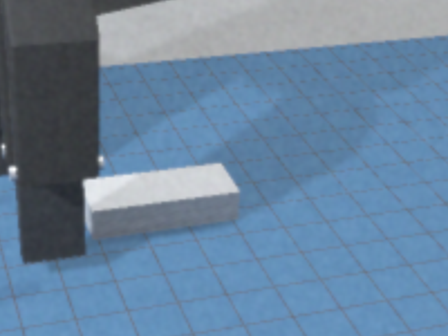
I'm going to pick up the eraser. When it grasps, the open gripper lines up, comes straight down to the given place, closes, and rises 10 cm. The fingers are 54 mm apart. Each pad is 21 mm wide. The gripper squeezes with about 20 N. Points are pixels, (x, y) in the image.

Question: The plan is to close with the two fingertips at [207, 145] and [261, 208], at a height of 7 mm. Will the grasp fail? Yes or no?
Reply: No
